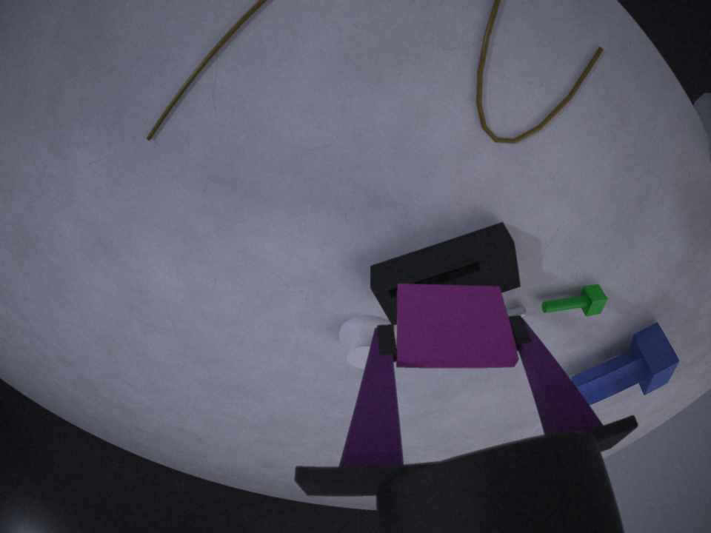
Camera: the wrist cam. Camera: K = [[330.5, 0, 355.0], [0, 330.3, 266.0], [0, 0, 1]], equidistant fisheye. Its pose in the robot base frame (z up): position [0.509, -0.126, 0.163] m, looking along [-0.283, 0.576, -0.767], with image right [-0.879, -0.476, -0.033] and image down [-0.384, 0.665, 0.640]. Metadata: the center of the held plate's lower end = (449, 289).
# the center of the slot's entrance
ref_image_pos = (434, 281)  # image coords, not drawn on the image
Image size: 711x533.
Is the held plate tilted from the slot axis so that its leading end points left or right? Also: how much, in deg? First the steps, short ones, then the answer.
Leading end at (449, 289)
30 mm back along its center line: (455, 334)
If it were straight, that would be at (459, 332)
The difference has a component of 4.4 px left
At about 2.1 px/mm, that's 4.4 / 2.1 = 2.1 mm
Its back end leans asin(2.1 / 30) = 4° that way, so its leading end points right
So: 4° right
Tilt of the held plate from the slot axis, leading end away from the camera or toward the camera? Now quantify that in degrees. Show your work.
If it were straight, the held plate would be seen about 46° from end-on
It's seen about 46° from end-on
Its back end leans 46 - 46 = 0°
So: 0°
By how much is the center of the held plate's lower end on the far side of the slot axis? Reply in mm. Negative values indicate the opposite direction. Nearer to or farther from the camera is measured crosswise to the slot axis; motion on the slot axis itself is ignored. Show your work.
Leading end at (449, 289), slot at (434, 281)
Gap along the axis ≈ 15.6 mm
Pushed straight in, it lands at (444, 270)
Its miss has a component of 8.3 px toward the camera
Scale that way ≈ 1.27 px/mm
Offset = 8.3 / 1.27 = 6.5 mm
So: -6.5
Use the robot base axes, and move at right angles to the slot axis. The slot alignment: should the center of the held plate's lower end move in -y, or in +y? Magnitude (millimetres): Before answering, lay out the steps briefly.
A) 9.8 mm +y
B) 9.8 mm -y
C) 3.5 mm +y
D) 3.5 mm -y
Move right ≈ -7.3 mm, along [-0.67, -0.74, 0.00]
Move away from the camera ≈ 6.5 mm, along [-0.74, 0.67, 0.00]
y: -7.3 × -0.74 + 6.5 × 0.67 = 9.8 mm
So: A
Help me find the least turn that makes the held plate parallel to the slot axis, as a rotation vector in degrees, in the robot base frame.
[3, -2, 0]
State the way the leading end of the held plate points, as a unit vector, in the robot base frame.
[-0.04, -0.06, -1.00]
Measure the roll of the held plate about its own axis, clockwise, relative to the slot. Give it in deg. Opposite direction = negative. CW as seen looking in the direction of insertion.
22
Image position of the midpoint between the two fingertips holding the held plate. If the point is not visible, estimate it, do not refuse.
(452, 324)
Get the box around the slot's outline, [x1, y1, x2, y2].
[387, 262, 480, 298]
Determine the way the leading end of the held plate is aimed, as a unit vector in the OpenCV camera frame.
[0.10, -0.66, 0.74]
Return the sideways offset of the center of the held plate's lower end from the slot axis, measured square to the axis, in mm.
9.8
